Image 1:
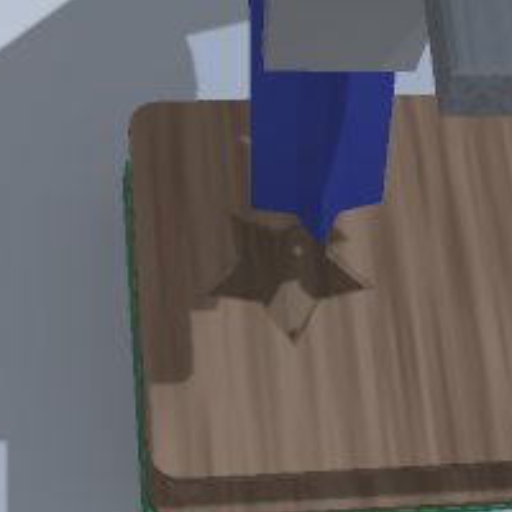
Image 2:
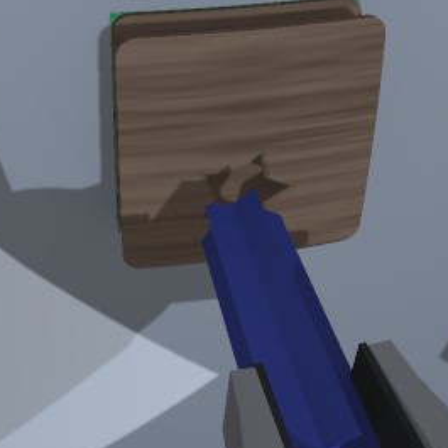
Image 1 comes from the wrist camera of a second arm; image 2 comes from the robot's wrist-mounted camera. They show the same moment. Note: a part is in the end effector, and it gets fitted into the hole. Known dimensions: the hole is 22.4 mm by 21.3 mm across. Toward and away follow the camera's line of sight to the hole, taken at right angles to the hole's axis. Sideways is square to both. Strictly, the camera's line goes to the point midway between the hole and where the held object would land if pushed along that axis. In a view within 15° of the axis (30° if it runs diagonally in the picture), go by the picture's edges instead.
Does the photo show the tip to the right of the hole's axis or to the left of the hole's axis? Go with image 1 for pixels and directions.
right

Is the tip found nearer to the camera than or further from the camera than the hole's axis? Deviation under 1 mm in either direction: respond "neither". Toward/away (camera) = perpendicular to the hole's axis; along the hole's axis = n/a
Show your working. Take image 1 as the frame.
Image 1: tip at [315, 187], hole at [286, 266]
Image 2: tip at [237, 219], hole at [243, 195]
Let g be the gap along the axis, d the offset away from image 1's camera, and s the offset to the right in image 1
s ≈ 2.3 mm
In image 1 it looks 11.5 mm out along the axis: 0.51 g + 0.86 d - 0.01 s = 11.5
In image 2 it looks 4.8 mm out along the axis: 0.63 g - 0.42 d - 0.65 s = 4.8
Solving: g = 13.6 mm, d = 5.4 mm
Final answer: further

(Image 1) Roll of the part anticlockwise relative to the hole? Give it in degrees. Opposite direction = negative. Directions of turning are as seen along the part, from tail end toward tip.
-1

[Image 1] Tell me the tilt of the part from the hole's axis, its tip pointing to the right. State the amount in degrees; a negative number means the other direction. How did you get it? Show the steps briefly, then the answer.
Tip at [315, 187]
20 mm back along its center line: [318, 106]
If it were straight, that would be at [328, 104]
The difference has a component of 9.5 px to the left
At about 7.67 px/mm, that's 9.5 / 7.67 = 1.2 mm
Its tail end leans asin(1.2 / 20) = 3° that way, so its tip points to the right
Final answer: 3
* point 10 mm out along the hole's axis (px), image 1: [291, 230]
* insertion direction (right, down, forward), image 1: [-0.10, 0.47, 0.87]
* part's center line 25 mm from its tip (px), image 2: [267, 300]
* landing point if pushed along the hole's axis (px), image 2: [225, 186]
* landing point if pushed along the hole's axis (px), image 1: [306, 237]
